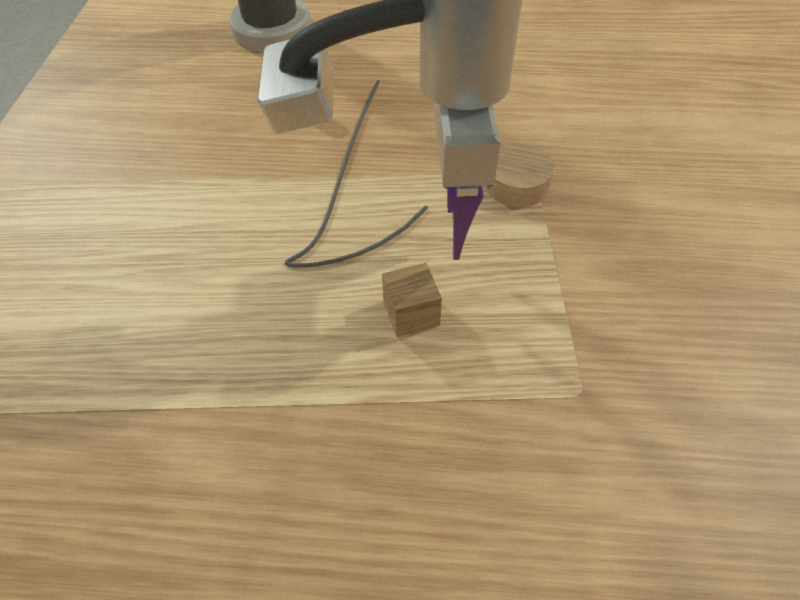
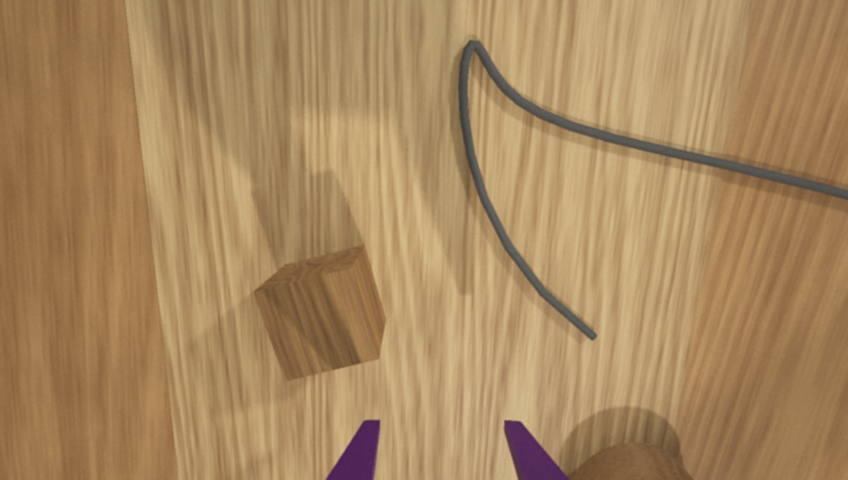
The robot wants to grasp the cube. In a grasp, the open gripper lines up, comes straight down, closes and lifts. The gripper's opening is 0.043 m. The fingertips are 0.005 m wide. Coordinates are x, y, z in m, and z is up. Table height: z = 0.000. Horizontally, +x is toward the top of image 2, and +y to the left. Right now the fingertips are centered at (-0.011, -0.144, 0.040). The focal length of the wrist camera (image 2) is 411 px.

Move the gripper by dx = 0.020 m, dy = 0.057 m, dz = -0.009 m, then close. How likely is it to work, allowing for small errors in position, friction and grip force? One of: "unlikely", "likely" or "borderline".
unlikely
